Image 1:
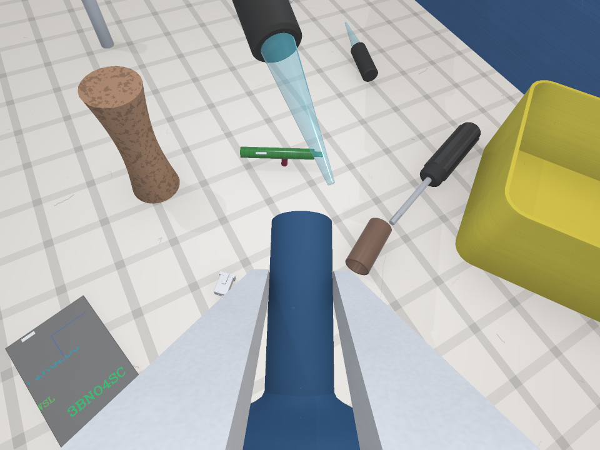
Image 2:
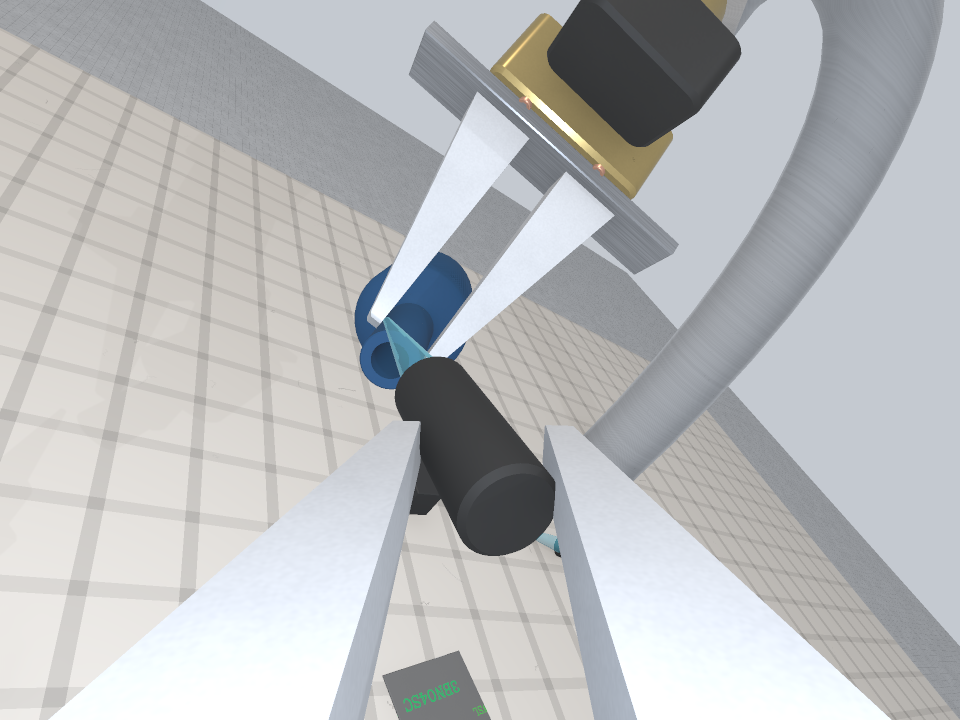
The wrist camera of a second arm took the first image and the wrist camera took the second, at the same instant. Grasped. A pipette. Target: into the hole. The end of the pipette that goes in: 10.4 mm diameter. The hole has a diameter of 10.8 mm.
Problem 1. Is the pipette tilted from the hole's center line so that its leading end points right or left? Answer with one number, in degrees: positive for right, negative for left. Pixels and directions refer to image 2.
-20

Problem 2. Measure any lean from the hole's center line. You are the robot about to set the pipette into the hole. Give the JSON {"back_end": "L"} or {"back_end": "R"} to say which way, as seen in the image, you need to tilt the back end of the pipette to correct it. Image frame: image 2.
{"back_end": "L"}

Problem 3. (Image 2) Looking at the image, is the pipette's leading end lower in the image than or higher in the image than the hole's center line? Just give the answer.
higher

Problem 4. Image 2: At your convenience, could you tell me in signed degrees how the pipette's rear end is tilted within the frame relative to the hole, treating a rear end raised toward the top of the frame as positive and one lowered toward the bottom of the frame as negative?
-8°
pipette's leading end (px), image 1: [331, 183]
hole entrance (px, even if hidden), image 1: [301, 221]
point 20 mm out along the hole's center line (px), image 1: [302, 159]
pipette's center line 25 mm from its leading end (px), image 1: [299, 102]
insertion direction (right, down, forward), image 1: [-0.02, 0.95, -0.32]
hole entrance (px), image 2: [390, 360]
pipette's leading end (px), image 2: [387, 320]
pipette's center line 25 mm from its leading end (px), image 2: [409, 355]
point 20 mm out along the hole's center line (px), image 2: [377, 382]
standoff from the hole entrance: 7.0 mm
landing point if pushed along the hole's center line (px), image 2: [391, 315]
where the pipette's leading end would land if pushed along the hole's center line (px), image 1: [331, 208]

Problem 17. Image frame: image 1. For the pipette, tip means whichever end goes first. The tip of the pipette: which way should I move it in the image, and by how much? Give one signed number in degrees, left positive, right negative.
20°

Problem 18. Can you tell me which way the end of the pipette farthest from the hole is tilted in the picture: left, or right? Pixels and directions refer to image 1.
Left
